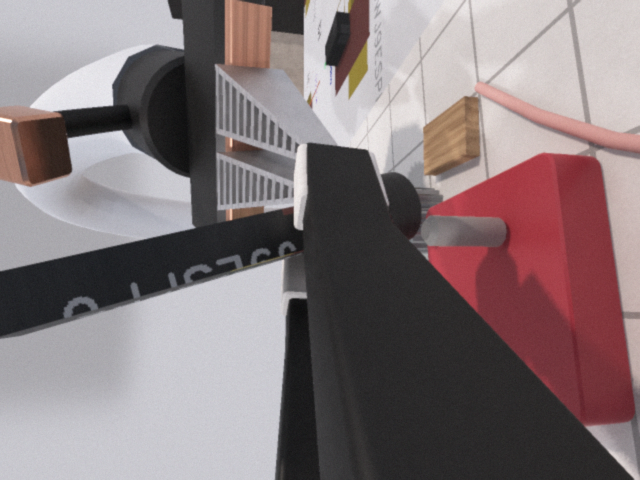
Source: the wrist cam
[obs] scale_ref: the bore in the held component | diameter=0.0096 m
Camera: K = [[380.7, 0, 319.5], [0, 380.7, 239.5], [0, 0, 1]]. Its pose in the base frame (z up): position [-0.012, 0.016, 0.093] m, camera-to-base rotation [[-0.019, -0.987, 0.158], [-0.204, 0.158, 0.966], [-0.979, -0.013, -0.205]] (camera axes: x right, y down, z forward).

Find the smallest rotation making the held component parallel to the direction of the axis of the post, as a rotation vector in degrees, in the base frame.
[-14, 17, 0]
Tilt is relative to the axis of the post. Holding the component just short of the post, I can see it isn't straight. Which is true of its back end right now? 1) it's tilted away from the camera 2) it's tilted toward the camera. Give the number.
2
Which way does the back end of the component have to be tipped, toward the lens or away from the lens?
Away from the lens
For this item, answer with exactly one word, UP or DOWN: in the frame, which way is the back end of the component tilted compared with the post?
DOWN
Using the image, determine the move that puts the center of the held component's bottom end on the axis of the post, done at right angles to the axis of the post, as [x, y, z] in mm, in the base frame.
[-5.7, 4.1, 0.0]
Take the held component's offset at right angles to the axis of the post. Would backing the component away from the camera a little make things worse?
No
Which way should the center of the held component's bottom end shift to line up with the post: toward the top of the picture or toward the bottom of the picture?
down
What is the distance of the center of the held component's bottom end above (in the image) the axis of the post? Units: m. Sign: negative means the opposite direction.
0.0064
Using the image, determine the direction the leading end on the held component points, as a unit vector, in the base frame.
[0.29, 0.23, -0.93]
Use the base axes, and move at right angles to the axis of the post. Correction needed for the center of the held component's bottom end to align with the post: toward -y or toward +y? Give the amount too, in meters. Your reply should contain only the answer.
+y, 0.0041 m
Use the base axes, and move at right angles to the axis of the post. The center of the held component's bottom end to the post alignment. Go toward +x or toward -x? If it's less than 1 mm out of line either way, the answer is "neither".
-x
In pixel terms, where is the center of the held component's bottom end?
x=396, y=207
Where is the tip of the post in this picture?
x=425, y=230
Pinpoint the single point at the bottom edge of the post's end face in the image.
x=425, y=240
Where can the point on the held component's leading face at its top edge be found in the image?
x=391, y=171
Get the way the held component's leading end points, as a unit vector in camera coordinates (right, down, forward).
[0.86, -0.24, 0.46]
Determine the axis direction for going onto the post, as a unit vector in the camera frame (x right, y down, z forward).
[0.98, 0.01, 0.20]
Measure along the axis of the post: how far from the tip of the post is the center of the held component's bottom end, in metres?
0.0103 m
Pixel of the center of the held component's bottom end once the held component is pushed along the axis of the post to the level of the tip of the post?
x=431, y=208
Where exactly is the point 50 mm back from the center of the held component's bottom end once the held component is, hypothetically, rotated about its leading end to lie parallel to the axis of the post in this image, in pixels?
x=209, y=200
